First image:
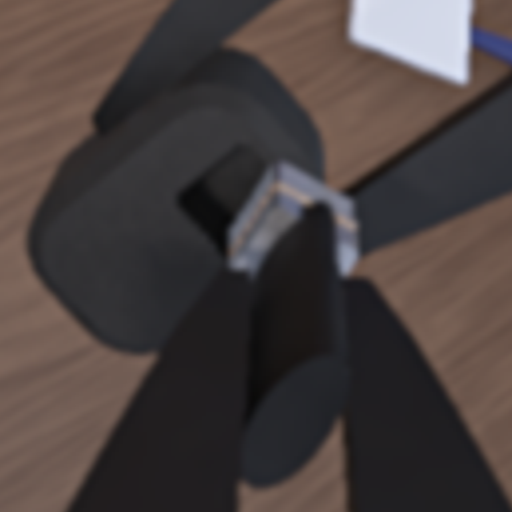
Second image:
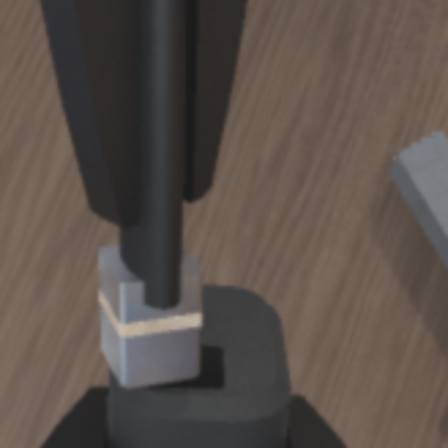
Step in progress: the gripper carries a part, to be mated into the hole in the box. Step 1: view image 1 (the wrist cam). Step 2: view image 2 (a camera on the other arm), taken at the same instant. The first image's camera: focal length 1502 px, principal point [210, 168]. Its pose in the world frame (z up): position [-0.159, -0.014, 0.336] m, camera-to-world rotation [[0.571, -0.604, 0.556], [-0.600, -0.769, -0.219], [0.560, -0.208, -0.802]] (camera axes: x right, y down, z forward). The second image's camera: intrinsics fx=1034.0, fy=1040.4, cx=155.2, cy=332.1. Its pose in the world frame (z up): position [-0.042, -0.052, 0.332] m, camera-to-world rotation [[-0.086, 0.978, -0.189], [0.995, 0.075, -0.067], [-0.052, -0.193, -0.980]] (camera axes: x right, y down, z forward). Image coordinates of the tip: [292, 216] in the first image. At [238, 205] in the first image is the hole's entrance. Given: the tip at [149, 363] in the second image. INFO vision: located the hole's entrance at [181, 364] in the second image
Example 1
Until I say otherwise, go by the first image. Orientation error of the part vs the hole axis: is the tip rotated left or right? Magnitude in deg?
Left, 1°
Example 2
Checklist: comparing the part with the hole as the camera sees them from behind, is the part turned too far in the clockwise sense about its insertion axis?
No
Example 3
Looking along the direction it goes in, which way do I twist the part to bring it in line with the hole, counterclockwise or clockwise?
Twist it 19° clockwise.
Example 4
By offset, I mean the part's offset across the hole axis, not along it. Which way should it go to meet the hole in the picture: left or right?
Left
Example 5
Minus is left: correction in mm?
-6.3 mm
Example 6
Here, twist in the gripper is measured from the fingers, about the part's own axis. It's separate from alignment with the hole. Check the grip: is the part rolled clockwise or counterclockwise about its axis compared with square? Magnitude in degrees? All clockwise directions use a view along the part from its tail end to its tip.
Clockwise, 27°
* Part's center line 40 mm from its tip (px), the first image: [292, 386]
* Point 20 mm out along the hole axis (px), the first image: [228, 273]
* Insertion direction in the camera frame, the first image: [0.07, -0.32, 0.94]
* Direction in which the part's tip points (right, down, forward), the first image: [0.05, -0.34, 0.94]
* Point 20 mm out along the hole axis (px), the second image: [188, 224]
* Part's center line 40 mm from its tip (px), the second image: [149, 42]
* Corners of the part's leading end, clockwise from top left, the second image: [102, 350], [174, 339], [199, 377], [123, 389]
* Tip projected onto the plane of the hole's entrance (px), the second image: [149, 382]
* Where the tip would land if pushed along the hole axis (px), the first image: [292, 207]
